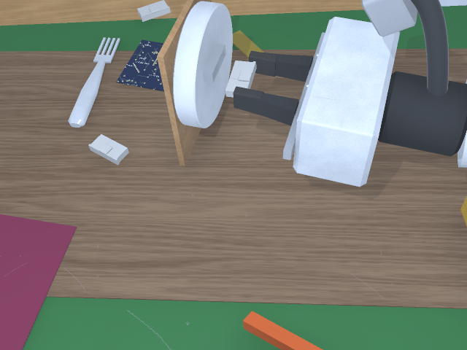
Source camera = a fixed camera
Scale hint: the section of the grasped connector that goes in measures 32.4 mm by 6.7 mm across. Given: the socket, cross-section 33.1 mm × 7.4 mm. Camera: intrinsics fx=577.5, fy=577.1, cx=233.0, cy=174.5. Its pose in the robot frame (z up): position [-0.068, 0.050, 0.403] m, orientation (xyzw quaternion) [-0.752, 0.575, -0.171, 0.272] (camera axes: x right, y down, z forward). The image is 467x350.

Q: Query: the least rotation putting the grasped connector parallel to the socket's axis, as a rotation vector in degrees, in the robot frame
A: [3, 0, -1]
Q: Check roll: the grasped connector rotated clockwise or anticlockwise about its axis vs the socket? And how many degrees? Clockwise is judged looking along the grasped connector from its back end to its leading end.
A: anticlockwise, 5°
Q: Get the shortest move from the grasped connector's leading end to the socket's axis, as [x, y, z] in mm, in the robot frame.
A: [13.5, 0.0, 0.6]
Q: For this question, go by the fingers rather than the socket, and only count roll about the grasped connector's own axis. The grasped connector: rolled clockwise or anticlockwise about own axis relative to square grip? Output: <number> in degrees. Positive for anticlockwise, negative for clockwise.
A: +5
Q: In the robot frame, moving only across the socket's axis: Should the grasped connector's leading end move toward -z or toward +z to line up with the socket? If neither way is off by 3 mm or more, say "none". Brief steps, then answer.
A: Move toward the bottom of the picture ≈ -9.8 mm, along [-0.70, 0.00, -0.72]
Move further from the camera ≈ 9.3 mm, along [0.72, 0.00, -0.70]
z: -9.8 × -0.72 + 9.3 × -0.7 = 0.5 mm
Answer: none
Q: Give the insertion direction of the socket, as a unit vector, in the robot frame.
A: [0.00, 1.00, 0.00]
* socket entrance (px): (219,63)
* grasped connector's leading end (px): (230,78)
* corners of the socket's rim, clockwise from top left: (224,47), (225,54), (213,81), (212,74)
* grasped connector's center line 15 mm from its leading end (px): (249,80)
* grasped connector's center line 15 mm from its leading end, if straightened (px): (249,81)
